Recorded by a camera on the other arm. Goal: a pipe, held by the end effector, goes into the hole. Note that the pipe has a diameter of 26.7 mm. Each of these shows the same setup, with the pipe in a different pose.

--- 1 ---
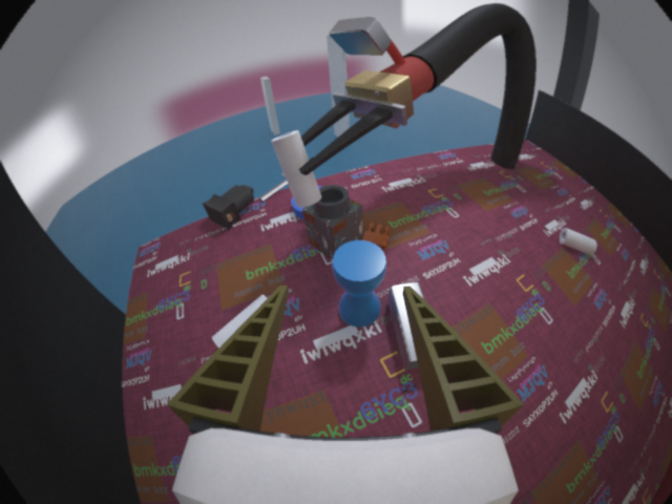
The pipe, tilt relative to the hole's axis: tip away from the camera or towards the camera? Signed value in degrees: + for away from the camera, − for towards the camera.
-14.7
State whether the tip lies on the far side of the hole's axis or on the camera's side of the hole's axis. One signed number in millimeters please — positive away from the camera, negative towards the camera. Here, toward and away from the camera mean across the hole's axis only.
-18
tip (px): (309, 200)

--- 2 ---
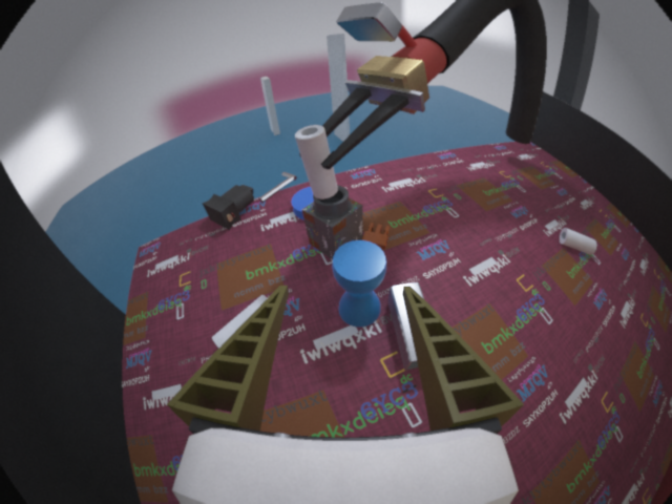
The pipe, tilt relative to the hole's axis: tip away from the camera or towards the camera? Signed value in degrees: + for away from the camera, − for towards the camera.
+4.8
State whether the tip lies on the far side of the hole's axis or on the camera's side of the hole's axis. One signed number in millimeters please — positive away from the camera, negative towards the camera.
-5
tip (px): (325, 190)

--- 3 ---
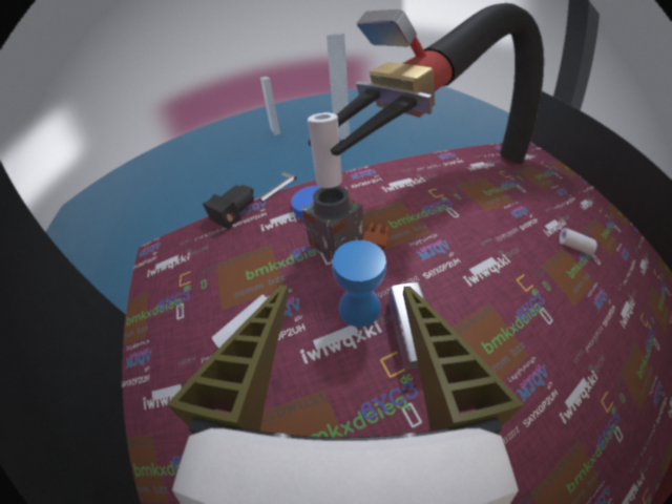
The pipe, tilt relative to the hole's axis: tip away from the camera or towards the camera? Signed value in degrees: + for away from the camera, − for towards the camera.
0.0
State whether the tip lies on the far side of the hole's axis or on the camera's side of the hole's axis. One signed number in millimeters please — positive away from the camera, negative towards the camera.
0
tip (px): (329, 180)
